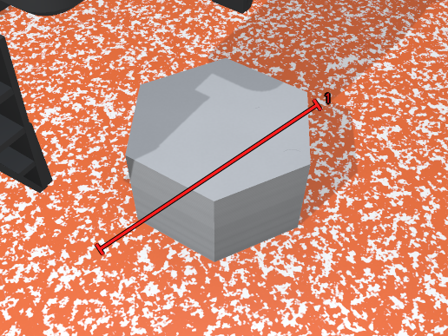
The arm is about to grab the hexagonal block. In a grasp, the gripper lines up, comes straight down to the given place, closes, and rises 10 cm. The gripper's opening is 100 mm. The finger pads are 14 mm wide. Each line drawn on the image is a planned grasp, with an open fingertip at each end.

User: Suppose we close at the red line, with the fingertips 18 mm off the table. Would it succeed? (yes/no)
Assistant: yes
